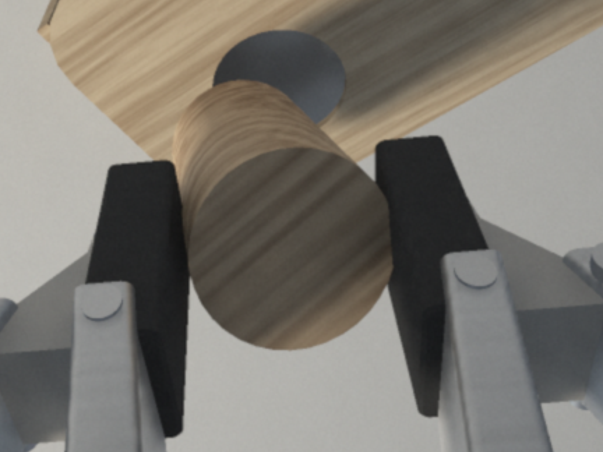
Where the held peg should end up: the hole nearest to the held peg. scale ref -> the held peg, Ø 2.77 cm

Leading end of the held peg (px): (241, 148)
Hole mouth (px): (279, 87)
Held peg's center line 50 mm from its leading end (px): (292, 247)
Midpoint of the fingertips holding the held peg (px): (278, 200)
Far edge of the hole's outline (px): (282, 140)
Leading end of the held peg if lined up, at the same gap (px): (283, 123)
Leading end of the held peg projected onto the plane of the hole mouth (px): (240, 111)
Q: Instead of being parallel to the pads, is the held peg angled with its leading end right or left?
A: Left
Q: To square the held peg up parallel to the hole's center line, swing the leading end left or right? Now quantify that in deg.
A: Right, 8°
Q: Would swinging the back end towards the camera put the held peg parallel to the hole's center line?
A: No
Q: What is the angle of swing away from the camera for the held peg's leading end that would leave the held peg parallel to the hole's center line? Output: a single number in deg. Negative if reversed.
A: -24
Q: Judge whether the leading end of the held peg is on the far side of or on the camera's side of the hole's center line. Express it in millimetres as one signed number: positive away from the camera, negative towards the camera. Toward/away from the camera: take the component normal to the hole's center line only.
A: 5.3
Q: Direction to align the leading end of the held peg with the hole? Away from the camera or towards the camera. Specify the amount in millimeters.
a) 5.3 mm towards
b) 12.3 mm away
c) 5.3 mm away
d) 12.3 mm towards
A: a
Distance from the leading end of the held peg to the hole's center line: 10.2 mm
